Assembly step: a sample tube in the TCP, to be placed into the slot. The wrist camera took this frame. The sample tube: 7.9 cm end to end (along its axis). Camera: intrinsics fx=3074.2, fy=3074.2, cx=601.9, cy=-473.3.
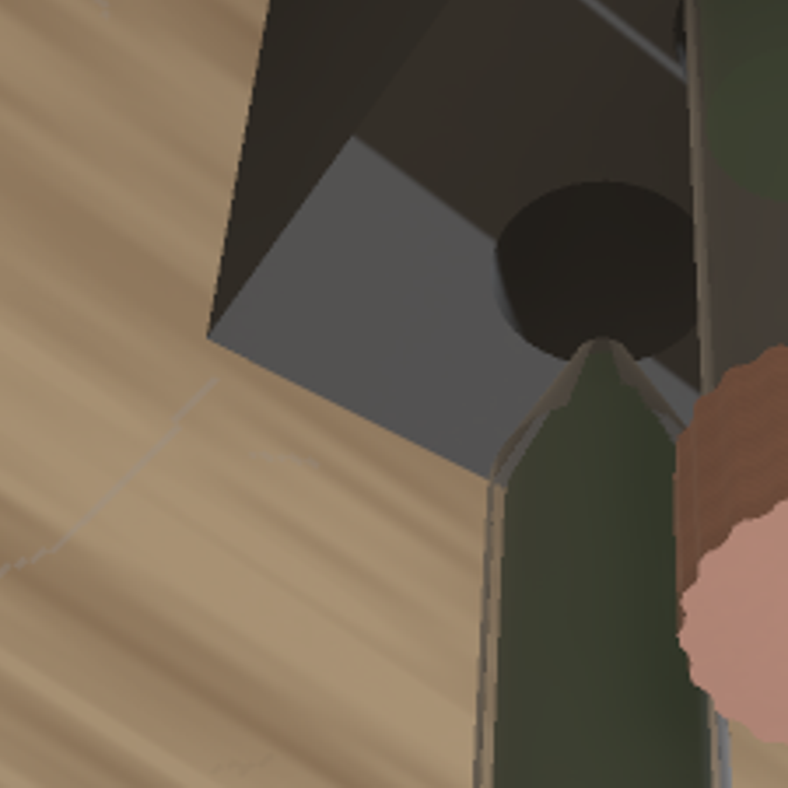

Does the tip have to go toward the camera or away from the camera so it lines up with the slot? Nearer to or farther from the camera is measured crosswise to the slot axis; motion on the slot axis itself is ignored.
away
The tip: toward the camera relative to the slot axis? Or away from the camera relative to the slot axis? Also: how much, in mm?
toward, 3.7 mm
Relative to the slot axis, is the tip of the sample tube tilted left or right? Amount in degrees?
0 degrees
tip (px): (602, 360)
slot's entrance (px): (602, 274)
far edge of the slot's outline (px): (602, 365)
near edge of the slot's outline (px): (602, 181)
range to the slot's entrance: 17.5 cm
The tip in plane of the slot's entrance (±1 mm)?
no
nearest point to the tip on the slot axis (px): (602, 418)
